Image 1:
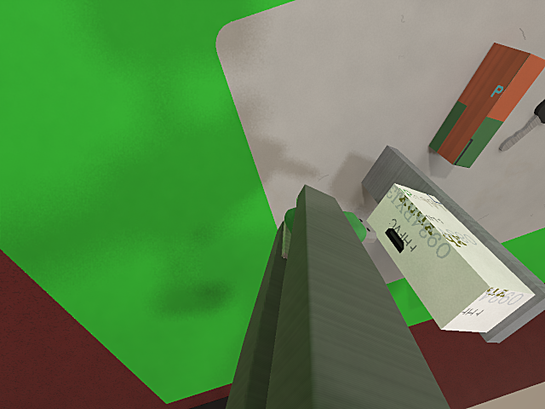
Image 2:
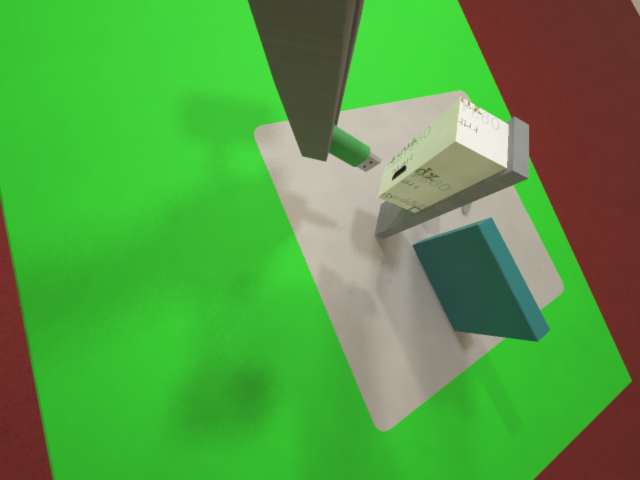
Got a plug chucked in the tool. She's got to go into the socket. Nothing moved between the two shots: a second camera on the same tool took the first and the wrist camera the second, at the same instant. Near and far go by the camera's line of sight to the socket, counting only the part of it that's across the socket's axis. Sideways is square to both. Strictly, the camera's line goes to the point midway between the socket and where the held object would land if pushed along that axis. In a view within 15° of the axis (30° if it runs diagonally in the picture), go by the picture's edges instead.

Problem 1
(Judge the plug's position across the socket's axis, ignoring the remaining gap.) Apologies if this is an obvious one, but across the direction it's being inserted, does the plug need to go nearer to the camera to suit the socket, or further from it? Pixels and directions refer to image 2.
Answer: nearer
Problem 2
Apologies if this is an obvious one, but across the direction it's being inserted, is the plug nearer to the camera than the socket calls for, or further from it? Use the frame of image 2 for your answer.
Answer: further
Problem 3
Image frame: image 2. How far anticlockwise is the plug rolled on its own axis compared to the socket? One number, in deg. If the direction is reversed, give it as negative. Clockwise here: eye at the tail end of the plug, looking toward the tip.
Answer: -1
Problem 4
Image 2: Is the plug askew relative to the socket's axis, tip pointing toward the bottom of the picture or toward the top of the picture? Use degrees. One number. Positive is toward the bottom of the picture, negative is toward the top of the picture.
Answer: 5
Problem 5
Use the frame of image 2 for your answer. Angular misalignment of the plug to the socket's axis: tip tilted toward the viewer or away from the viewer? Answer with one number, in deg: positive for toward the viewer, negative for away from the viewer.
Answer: -8
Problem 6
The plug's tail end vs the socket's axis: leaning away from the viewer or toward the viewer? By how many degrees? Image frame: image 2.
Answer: 8° toward
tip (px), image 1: [368, 229]
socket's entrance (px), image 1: [395, 239]
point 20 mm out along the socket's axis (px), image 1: [364, 232]
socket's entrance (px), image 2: [399, 172]
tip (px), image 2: [373, 164]
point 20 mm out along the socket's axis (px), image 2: [370, 159]
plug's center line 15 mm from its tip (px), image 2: [354, 152]
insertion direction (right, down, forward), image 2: [0.92, 0.33, 0.23]
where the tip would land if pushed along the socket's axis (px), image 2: [396, 174]
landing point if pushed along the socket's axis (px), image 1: [391, 234]
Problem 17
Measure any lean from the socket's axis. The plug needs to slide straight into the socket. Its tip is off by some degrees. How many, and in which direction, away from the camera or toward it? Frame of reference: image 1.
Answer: 7 degrees, away from the camera.
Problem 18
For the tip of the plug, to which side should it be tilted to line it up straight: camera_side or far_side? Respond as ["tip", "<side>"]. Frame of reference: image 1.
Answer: ["tip", "camera_side"]
